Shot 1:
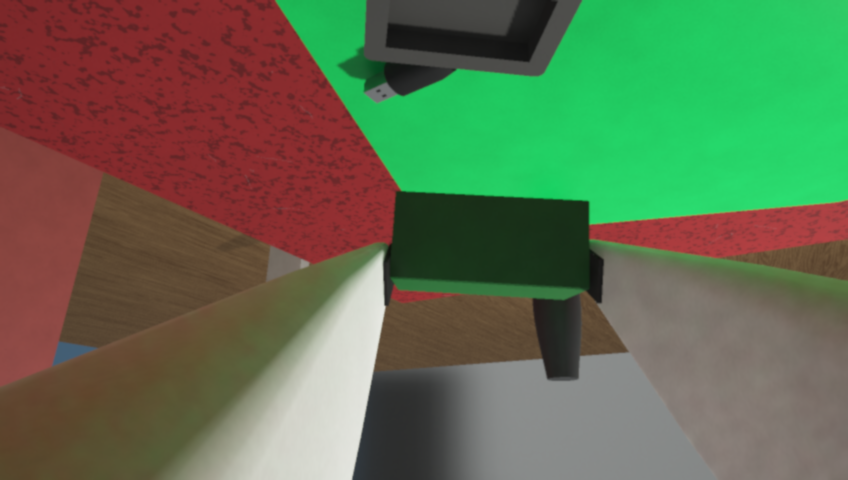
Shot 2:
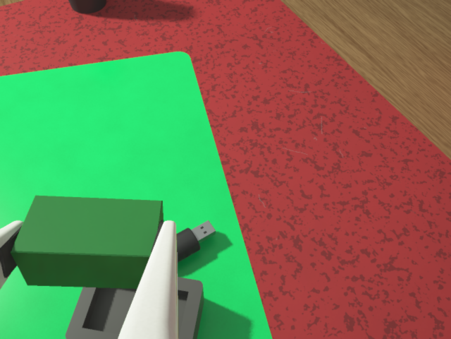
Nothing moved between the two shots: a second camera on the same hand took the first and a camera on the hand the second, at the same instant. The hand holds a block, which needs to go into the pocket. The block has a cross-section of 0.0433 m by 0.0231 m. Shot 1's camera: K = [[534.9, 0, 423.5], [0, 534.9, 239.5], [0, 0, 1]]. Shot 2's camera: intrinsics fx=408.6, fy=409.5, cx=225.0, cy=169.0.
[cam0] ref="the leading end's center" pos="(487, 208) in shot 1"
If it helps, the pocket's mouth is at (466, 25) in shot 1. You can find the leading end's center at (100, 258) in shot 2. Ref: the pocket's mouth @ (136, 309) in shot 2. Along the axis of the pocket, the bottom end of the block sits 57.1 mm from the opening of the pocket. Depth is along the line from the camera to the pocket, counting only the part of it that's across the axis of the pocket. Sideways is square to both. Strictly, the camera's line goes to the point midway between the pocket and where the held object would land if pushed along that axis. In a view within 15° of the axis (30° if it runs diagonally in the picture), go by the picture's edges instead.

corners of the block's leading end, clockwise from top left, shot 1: (395, 190), (589, 200), (565, 224), (402, 215)
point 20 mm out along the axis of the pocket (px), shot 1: (468, 83)
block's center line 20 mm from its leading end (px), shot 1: (484, 289)
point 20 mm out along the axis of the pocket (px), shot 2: (129, 295)
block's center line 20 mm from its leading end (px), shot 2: (91, 224)
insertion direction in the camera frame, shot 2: [-0.02, 0.58, 0.81]
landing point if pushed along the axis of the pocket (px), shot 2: (128, 307)
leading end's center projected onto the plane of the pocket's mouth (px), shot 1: (480, 27)
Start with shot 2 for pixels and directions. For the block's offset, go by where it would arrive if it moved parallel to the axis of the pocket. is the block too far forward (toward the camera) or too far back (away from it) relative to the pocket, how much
too far back, 2.8 mm
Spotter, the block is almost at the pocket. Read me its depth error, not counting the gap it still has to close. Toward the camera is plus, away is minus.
-2.8 mm
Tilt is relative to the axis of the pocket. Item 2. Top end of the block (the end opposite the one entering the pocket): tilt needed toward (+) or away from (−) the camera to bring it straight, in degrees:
7°
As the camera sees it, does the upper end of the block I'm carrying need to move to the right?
No
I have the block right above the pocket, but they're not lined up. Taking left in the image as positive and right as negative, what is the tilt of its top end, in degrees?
-8°
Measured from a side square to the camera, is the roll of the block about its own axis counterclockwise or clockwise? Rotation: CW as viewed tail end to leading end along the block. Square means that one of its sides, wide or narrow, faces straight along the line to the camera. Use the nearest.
clockwise
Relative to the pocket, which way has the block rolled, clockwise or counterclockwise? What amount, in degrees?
counterclockwise, 9 degrees
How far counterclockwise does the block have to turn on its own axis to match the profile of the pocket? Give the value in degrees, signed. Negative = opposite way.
-9
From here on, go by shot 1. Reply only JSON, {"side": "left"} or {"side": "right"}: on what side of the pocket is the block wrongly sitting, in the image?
{"side": "right"}
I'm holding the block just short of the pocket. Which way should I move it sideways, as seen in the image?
Left.
